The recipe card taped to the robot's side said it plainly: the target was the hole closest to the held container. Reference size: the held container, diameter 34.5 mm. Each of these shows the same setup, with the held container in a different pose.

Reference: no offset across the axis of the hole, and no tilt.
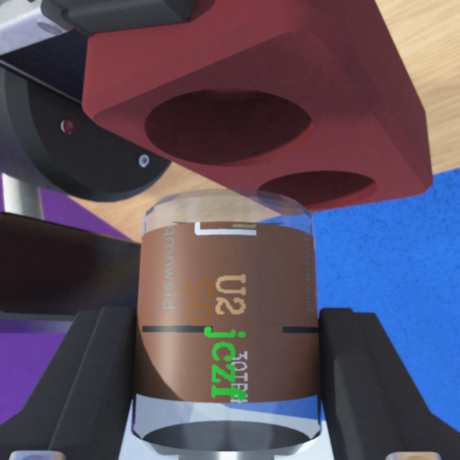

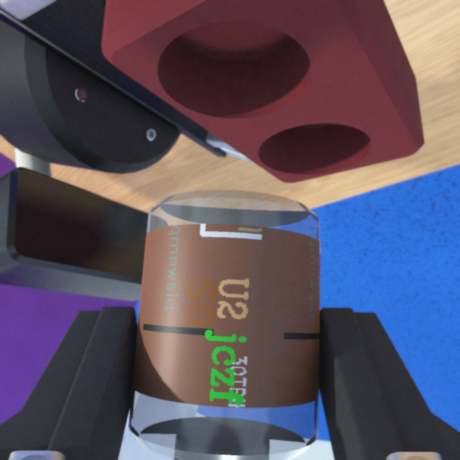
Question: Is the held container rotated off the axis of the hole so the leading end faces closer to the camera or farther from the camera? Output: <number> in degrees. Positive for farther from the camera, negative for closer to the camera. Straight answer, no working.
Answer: -4
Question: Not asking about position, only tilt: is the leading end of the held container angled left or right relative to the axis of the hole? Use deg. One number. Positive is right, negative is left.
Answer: 3
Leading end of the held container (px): [234, 211]
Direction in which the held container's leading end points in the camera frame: [0.05, -0.98, 0.20]

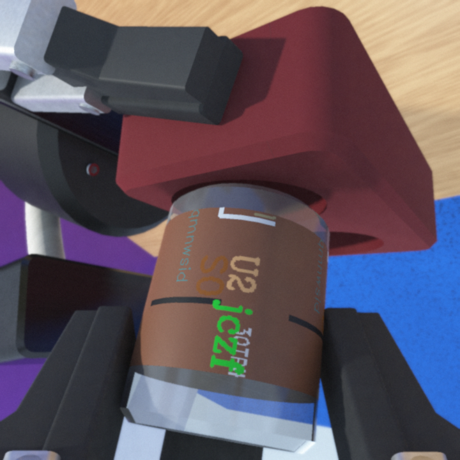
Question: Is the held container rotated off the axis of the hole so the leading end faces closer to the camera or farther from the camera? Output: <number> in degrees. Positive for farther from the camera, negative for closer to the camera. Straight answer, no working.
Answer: 12
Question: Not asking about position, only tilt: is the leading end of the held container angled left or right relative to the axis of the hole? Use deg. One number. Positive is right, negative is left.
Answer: 6
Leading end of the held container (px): [249, 221]
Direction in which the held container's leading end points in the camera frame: [0.16, -0.89, 0.43]

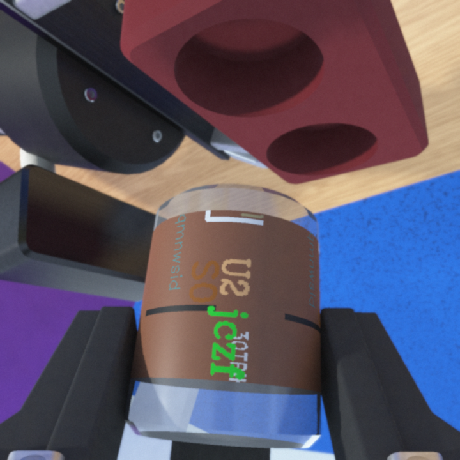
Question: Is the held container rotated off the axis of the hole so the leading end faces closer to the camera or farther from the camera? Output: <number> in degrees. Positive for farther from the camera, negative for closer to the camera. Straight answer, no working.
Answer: 6
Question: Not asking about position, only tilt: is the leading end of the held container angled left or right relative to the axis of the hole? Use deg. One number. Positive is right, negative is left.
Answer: 4
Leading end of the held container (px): [237, 218]
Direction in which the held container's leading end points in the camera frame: [0.07, -0.92, 0.39]

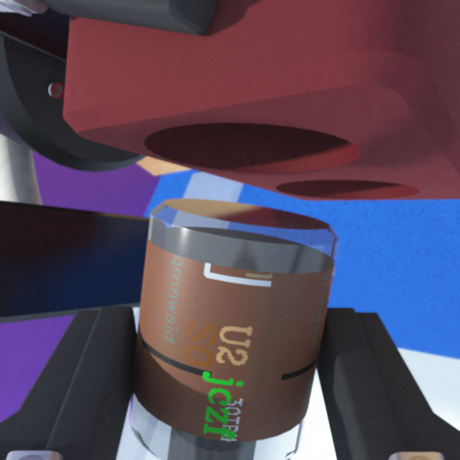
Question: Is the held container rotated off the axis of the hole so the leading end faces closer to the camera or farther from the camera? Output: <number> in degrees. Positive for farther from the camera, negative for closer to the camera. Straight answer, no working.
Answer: -11
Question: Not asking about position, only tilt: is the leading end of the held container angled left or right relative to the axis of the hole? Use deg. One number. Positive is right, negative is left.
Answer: 5
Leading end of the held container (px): [246, 212]
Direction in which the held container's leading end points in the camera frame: [0.14, -0.98, -0.16]
